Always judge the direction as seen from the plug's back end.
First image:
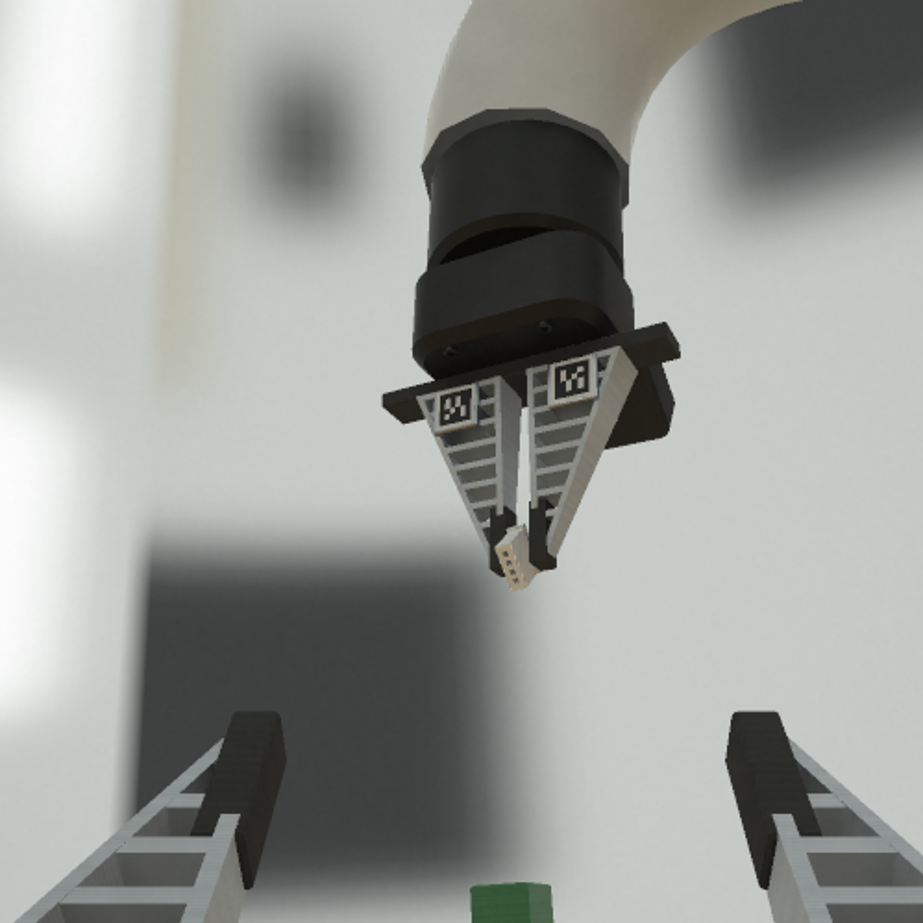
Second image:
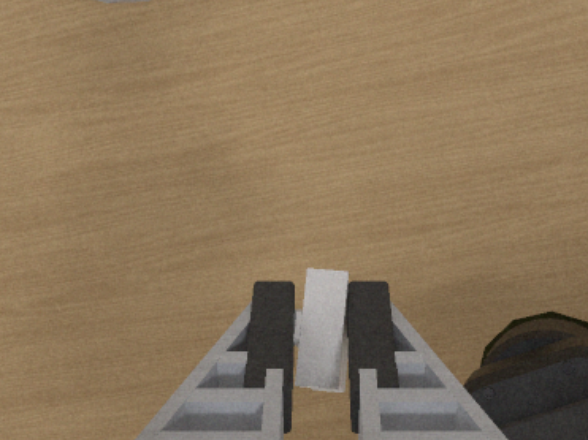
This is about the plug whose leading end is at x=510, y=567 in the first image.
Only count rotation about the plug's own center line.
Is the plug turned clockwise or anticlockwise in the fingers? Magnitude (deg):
6° clockwise
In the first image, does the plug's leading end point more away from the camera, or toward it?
Toward
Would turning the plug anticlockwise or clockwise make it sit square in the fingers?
Anticlockwise
